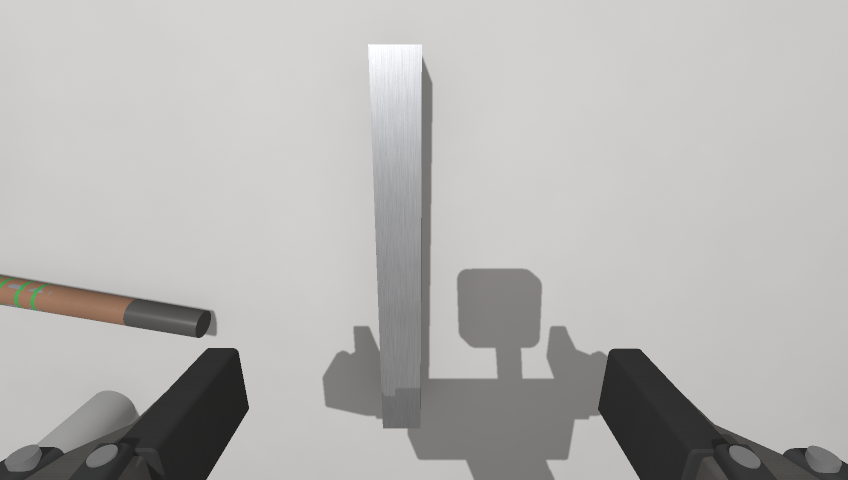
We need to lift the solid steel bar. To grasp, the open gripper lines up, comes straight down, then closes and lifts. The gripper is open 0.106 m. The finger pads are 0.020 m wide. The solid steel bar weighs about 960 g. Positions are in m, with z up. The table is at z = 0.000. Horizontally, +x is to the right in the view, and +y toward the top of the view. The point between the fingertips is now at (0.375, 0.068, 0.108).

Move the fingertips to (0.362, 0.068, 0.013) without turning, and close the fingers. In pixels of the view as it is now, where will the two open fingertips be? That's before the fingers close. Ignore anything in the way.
(302, 259) and (497, 260)

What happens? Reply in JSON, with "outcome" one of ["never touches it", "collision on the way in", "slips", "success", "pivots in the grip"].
{"outcome": "success"}

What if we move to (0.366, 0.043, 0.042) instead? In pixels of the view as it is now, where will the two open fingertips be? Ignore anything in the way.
(296, 329) and (514, 330)

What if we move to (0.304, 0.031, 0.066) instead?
(138, 383) and (381, 384)

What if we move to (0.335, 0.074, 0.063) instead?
(196, 292) and (455, 293)

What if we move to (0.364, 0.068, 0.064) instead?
(267, 307) and (525, 307)
